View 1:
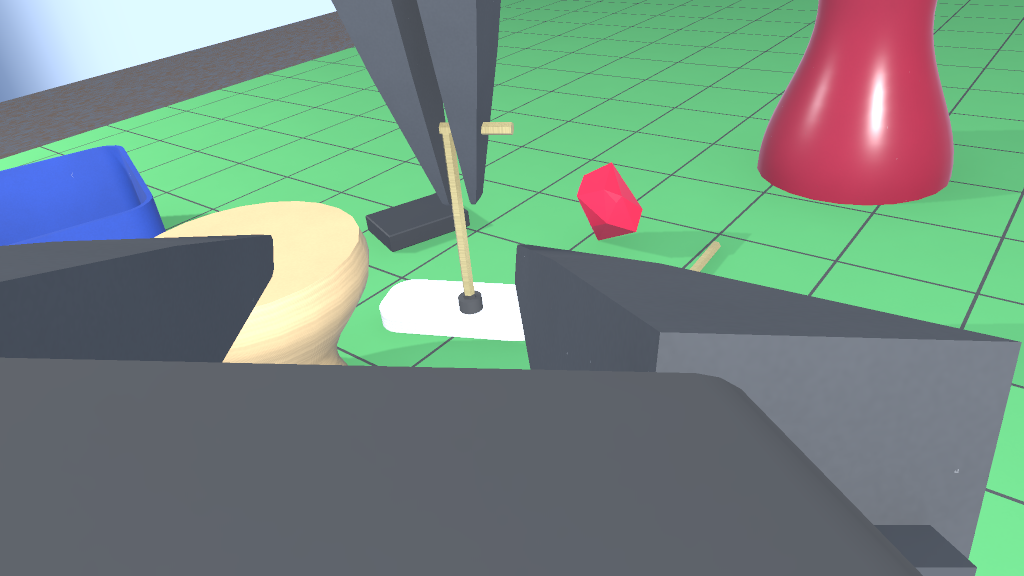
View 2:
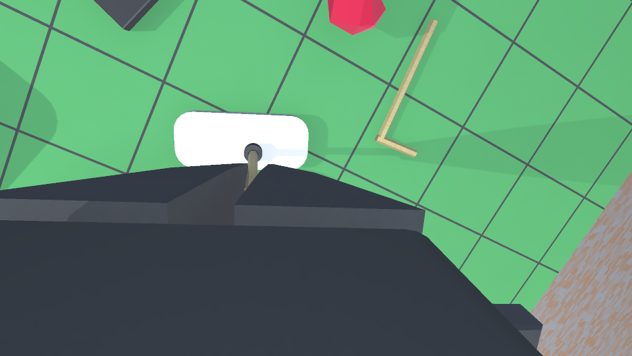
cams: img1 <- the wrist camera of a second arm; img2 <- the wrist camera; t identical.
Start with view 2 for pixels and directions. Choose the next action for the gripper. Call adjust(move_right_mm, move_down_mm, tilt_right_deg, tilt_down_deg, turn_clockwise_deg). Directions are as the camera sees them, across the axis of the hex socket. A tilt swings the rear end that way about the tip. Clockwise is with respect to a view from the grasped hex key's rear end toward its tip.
adjust(0.0, 0.0, 0, 1, 0)
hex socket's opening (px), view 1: (469, 296)
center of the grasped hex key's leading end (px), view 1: (469, 293)
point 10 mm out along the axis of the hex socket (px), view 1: (466, 275)
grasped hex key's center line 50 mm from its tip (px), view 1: (454, 181)
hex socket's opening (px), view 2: (253, 154)
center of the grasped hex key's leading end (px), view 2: (253, 154)
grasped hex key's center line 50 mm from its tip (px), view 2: (251, 178)
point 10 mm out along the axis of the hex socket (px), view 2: (252, 158)
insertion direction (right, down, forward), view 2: [-0.15, -0.29, 0.94]
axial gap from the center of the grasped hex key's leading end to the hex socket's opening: 1 mm
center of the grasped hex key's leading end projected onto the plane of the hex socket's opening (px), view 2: (253, 154)
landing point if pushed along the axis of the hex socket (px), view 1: (469, 296)
